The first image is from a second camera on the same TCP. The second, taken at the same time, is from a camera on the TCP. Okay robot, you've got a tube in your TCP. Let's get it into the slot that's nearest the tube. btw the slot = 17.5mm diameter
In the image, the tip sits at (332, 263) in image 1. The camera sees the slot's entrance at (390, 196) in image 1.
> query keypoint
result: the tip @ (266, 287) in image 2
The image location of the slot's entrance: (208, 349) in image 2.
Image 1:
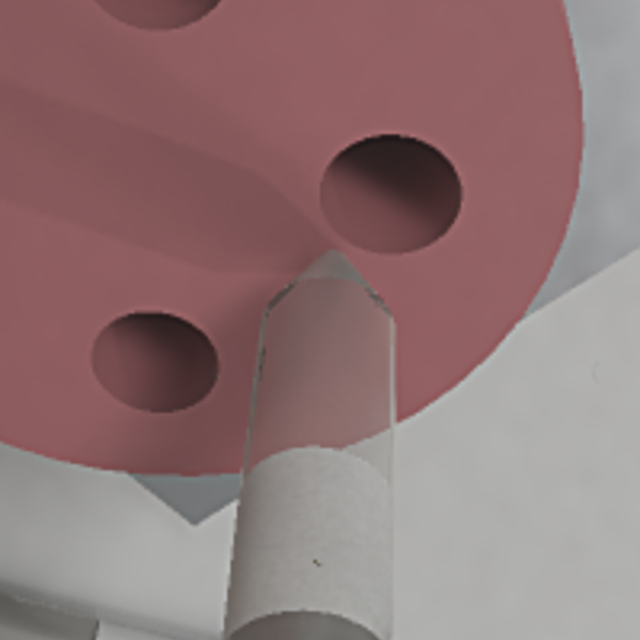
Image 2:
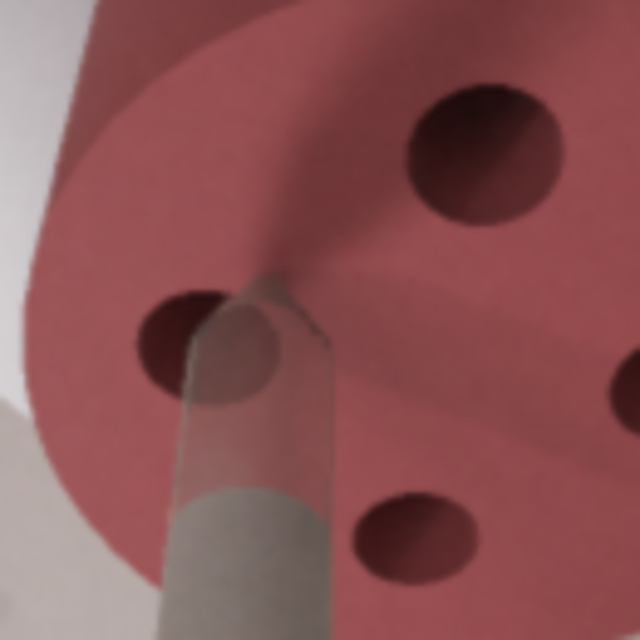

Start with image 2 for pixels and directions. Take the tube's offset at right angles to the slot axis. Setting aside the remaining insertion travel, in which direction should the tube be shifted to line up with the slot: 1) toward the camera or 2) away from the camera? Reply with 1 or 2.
2
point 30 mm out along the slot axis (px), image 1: (388, 345)
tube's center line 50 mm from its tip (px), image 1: (313, 547)
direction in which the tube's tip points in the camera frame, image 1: [0.00, -0.72, 0.70]
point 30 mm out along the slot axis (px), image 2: (191, 519)
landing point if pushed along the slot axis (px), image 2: (266, 283)
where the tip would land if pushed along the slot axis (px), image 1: (332, 260)
